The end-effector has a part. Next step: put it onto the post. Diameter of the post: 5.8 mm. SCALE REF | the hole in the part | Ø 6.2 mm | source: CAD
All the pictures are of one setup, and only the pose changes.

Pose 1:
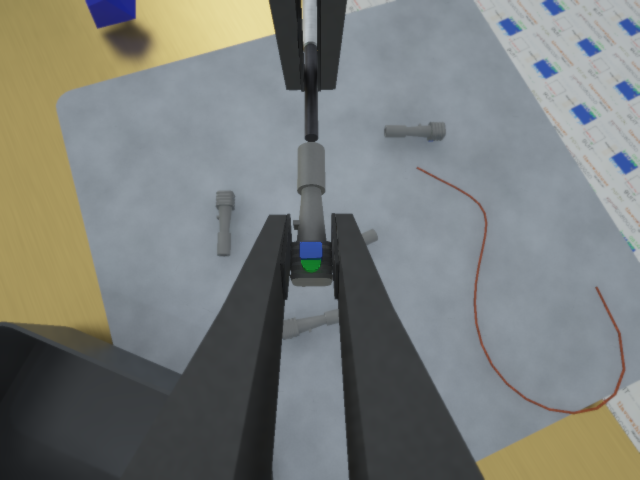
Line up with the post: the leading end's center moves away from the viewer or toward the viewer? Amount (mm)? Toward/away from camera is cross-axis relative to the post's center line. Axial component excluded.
0 mm
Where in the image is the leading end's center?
(311, 149)
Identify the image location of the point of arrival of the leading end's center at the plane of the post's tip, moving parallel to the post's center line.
(311, 138)
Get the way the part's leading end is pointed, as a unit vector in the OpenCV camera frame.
[-0.01, -0.94, 0.34]

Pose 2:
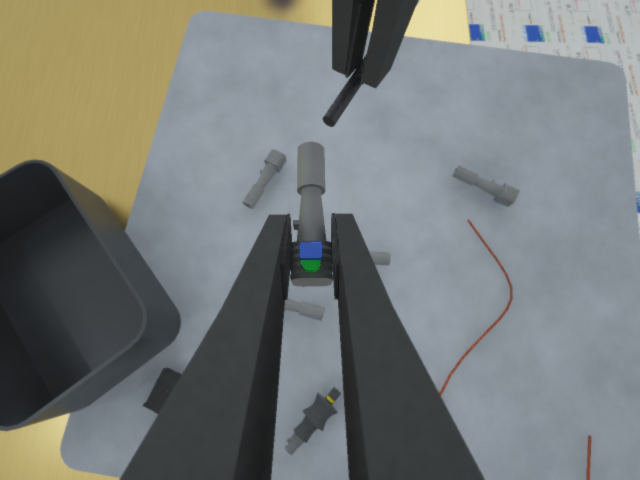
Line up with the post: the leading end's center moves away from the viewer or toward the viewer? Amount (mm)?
3 mm toward
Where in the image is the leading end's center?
(310, 149)
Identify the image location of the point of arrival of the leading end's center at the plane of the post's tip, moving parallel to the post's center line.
(327, 125)
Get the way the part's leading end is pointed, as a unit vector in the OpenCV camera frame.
[-0.01, -0.94, 0.34]

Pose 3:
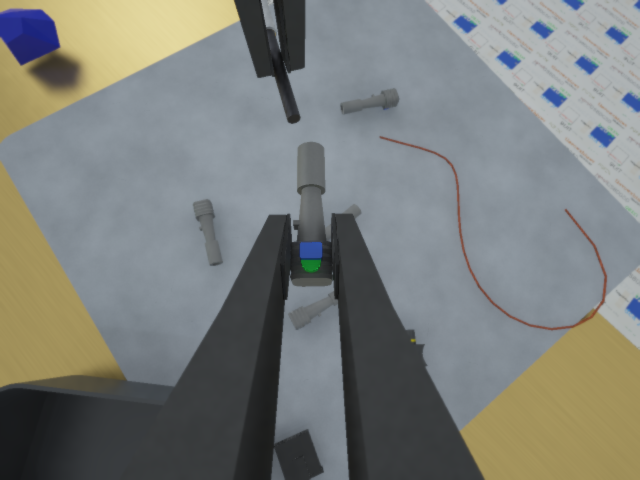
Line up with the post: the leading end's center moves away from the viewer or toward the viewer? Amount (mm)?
1 mm toward
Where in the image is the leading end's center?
(310, 149)
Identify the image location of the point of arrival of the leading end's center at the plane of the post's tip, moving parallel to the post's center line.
(301, 117)
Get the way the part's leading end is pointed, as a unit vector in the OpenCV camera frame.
[-0.01, -0.94, 0.34]
